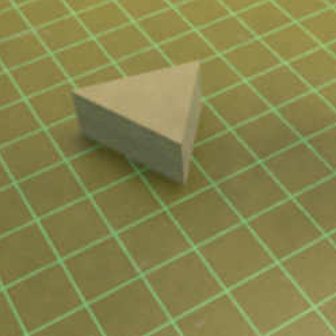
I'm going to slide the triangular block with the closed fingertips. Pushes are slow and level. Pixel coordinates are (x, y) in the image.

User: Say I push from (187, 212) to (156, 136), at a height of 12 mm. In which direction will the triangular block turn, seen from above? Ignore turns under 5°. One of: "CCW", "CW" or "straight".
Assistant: CCW
